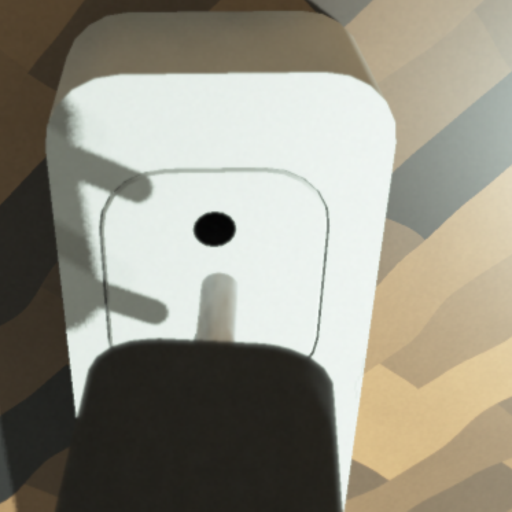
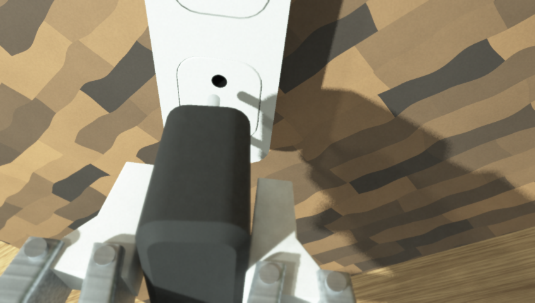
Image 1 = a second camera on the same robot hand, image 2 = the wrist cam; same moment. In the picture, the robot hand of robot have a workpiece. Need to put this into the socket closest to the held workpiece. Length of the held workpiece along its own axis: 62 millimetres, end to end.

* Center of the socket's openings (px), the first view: [214, 287]
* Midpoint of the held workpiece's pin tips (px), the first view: [219, 338]
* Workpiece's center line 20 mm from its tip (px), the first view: [209, 477]
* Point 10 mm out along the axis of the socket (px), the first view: [217, 336]
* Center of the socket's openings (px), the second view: [219, 102]
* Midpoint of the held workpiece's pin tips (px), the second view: [213, 121]
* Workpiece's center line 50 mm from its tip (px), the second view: [199, 242]
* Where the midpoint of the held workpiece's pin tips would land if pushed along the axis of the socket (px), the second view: [218, 102]
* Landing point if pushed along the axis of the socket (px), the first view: [215, 286]
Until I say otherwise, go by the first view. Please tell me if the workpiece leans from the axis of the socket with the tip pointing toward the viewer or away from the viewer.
Toward
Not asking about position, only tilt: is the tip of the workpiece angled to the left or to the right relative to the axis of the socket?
Right
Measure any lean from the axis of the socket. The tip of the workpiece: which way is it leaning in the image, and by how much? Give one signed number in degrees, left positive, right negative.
-6°
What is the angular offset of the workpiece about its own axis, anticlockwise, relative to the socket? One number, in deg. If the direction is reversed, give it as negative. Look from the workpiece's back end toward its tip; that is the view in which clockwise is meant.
0
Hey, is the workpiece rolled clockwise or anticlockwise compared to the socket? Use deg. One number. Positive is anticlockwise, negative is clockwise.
0
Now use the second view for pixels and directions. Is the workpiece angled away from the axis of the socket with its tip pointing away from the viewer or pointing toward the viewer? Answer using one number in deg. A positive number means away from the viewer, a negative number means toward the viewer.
+6
